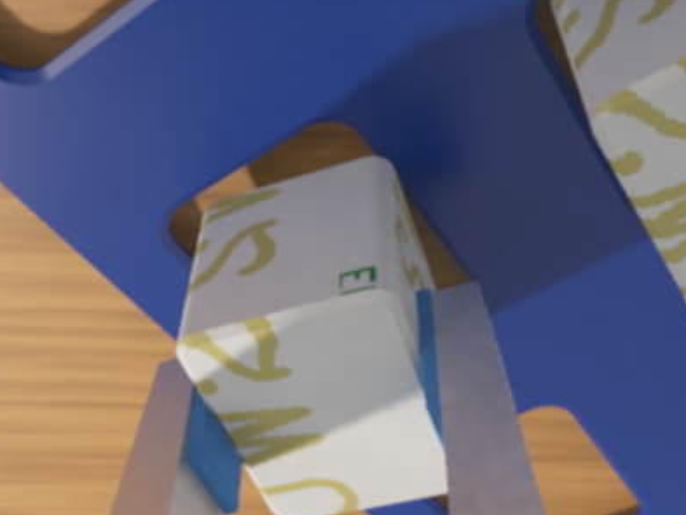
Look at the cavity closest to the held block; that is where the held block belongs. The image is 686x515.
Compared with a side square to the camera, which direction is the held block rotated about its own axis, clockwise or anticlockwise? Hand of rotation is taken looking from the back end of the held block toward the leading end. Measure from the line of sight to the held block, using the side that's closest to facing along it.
anticlockwise
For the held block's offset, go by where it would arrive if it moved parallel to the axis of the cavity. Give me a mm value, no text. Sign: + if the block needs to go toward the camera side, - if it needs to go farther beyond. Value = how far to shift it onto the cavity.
0.8
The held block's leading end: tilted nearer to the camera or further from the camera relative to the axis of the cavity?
further
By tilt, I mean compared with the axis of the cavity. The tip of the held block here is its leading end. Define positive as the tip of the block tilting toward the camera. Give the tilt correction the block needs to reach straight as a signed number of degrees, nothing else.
2.2
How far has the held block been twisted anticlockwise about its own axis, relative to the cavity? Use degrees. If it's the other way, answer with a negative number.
-15.4
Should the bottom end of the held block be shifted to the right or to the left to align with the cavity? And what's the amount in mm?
0.9 mm left
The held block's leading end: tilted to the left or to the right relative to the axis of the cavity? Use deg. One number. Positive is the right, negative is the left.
1.3
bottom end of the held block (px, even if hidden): [334, 278]
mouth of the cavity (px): [327, 269]
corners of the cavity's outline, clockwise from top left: [153, 225], [339, 111], [489, 309], [319, 389]
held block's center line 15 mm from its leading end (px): [331, 350]
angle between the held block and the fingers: 2.5 degrees
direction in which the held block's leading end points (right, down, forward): [0.04, -0.71, 0.70]
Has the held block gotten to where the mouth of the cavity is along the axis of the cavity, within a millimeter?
yes
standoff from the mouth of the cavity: 1.0 mm
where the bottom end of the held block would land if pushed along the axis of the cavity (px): [334, 273]
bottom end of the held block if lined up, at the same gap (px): [327, 273]
